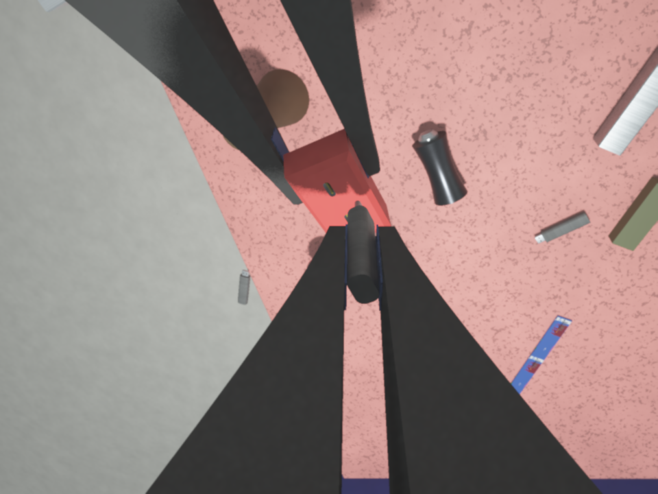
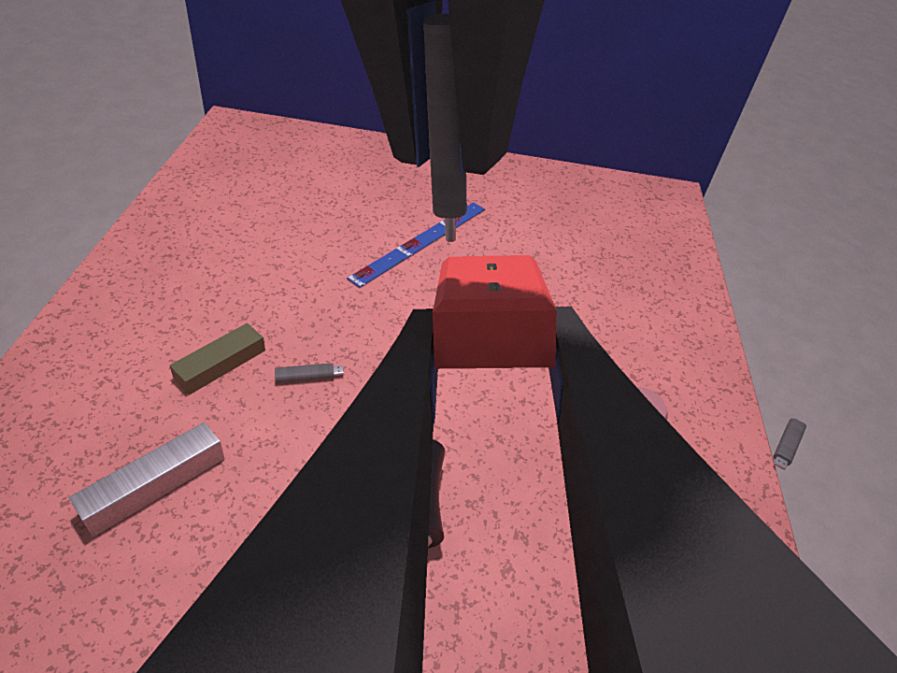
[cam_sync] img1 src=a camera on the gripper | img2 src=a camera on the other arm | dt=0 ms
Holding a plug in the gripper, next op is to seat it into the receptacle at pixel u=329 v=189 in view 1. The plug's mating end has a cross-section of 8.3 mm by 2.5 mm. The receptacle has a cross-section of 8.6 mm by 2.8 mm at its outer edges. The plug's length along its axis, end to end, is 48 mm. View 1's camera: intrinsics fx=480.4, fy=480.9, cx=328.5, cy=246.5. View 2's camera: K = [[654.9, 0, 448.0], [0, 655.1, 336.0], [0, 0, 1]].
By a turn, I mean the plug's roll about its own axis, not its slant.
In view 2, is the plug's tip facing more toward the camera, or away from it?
Away
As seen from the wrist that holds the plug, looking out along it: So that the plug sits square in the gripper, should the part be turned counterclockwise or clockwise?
Clockwise
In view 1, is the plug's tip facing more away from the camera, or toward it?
Away
